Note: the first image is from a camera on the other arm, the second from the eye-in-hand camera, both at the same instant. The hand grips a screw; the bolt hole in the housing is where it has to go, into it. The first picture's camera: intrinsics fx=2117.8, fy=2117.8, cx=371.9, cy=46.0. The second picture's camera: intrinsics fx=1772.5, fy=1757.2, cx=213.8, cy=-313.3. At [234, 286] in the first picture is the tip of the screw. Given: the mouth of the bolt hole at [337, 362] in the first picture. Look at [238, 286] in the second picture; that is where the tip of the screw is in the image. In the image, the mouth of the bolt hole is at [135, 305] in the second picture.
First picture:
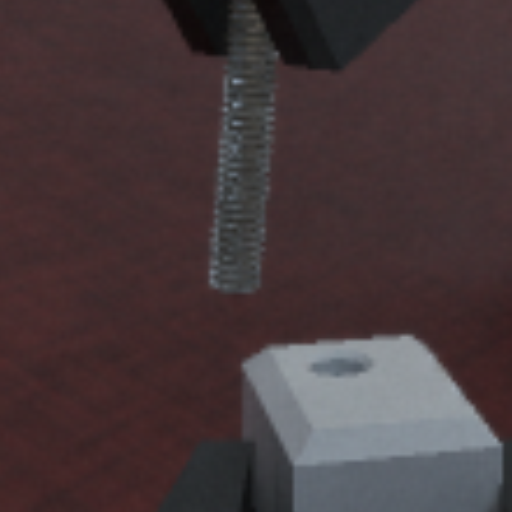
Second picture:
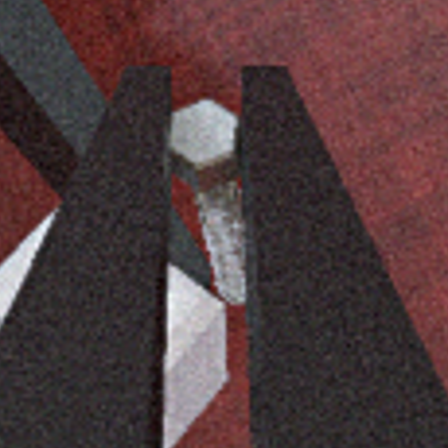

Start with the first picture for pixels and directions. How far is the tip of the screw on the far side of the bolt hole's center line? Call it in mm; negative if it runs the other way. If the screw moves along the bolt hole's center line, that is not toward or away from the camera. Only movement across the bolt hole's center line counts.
8.3
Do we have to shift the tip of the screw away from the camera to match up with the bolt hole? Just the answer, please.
no
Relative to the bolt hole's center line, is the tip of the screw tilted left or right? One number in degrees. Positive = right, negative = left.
-5
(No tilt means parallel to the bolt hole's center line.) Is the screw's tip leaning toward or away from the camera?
It's leaning away from the camera.
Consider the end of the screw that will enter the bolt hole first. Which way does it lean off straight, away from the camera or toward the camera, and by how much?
Away from the camera, 3°
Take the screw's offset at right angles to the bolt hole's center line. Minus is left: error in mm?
-9.6 mm
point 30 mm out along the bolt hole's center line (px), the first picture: [335, 45]
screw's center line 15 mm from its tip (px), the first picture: [245, 136]
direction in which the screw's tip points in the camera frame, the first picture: [-0.09, 0.96, 0.25]
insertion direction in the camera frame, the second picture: [0.02, 0.73, 0.69]
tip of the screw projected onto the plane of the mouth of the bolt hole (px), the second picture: [239, 305]
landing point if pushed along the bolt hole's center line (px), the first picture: [235, 334]
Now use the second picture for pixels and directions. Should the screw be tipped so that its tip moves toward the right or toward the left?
Its tip should move toward the left.
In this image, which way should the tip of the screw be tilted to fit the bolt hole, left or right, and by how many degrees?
Left, 6 degrees
